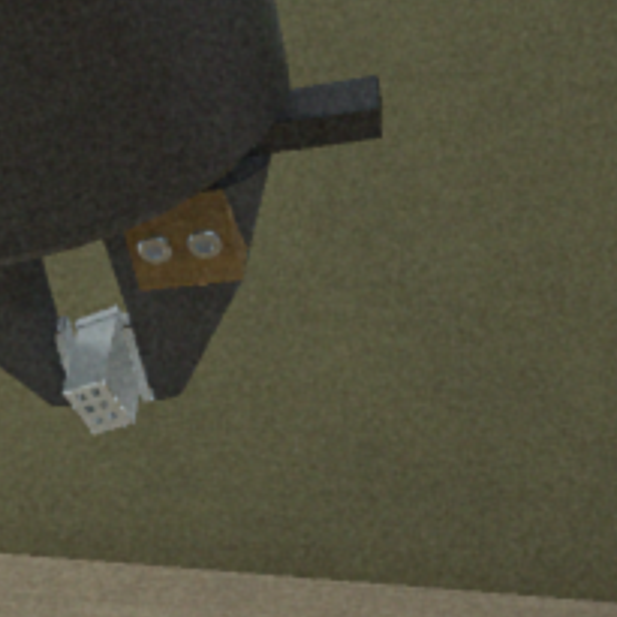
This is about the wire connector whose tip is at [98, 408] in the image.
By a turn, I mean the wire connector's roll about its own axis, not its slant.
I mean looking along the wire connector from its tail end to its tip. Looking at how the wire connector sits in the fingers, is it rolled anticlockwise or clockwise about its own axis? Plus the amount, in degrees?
Clockwise, 16 deg
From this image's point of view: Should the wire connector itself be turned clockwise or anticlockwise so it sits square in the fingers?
Clockwise
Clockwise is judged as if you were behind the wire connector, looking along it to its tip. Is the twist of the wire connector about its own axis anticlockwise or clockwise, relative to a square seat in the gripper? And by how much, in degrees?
Clockwise, 16 deg
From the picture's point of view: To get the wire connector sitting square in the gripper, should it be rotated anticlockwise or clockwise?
Clockwise
